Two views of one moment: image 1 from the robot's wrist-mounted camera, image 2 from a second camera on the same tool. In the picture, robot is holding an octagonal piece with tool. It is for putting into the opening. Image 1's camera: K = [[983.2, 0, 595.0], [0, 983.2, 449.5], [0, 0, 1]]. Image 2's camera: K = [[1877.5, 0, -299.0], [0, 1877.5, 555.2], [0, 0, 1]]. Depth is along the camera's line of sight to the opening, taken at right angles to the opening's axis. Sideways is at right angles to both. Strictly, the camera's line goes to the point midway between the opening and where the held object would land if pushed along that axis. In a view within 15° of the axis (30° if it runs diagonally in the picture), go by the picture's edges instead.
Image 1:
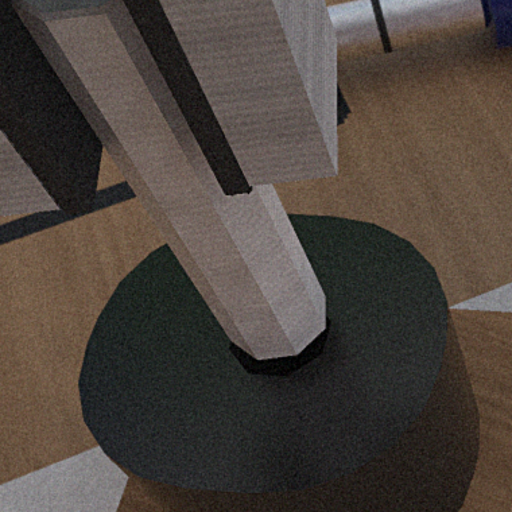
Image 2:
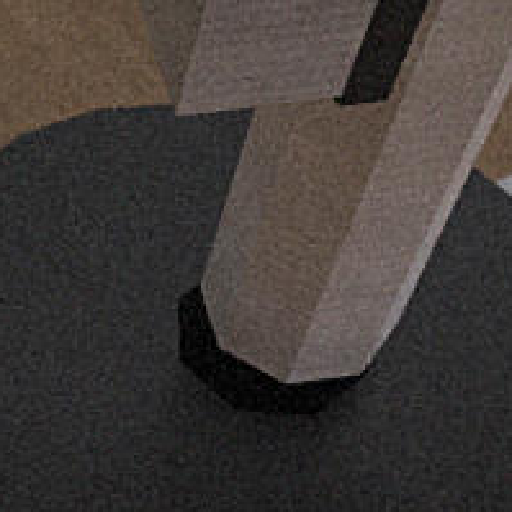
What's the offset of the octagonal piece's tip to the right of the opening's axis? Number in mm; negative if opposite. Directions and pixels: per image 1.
0.5
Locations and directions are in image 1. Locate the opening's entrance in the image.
(280, 334)
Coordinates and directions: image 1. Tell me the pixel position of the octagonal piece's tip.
(279, 320)
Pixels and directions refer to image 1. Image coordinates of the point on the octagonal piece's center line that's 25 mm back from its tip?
(122, 39)
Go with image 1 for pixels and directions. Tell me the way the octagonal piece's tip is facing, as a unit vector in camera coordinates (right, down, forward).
[0.05, 0.47, 0.88]
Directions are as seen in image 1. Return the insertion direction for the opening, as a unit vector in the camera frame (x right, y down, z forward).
[0.04, 0.47, 0.88]
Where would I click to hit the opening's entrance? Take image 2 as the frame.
(271, 335)
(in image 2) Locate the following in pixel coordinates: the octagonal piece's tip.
(296, 308)
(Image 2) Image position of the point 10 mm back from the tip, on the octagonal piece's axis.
(363, 137)
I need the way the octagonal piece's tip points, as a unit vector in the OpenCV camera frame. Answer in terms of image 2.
[0.05, 0.47, 0.88]
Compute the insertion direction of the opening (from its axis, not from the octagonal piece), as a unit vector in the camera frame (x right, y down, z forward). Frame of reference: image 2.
[0.04, 0.47, 0.88]
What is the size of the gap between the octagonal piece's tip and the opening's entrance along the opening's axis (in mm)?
1.8 mm
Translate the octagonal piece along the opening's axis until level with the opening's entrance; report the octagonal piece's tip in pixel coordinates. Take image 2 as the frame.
(285, 335)
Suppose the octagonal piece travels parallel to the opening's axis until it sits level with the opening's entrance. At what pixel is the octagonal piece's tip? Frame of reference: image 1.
(287, 334)
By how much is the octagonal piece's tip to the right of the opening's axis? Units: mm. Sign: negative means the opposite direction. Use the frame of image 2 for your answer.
0.5
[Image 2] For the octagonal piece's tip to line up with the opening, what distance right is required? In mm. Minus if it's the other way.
-0.5
